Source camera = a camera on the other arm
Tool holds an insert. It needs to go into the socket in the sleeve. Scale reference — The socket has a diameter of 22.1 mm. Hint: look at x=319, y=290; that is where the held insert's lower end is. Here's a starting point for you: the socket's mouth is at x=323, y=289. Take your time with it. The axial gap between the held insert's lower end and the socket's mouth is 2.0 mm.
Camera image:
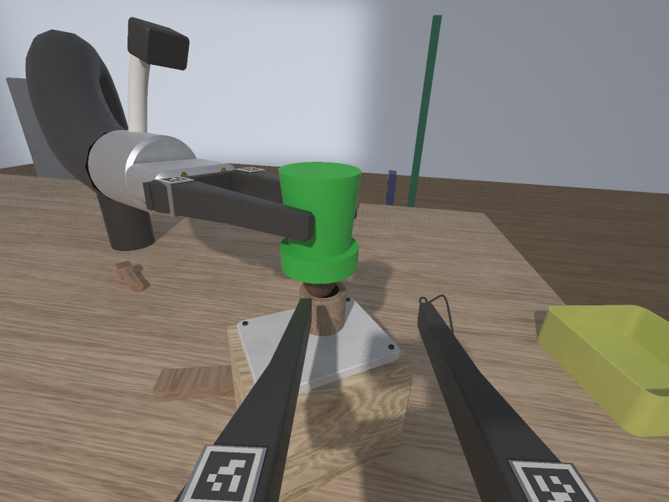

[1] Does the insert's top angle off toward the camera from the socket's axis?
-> Yes
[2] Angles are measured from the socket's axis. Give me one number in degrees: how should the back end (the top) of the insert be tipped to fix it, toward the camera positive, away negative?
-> -1.5°
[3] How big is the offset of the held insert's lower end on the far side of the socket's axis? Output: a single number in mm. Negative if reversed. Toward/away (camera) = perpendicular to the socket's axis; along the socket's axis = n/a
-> -5
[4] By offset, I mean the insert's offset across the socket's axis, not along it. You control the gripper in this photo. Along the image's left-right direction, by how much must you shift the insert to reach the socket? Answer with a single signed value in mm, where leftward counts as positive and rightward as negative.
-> -2 mm
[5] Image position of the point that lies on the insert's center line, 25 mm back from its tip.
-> x=319, y=256
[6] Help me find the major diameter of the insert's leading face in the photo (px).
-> 24 px
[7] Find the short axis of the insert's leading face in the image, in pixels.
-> 13 px
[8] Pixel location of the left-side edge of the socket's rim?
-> x=306, y=288
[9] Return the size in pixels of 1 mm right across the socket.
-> 1.5
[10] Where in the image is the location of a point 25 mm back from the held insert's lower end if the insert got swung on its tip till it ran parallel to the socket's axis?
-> x=320, y=256
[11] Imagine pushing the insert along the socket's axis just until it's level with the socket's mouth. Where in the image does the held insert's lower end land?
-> x=319, y=292
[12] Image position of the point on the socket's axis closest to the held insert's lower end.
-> x=323, y=286
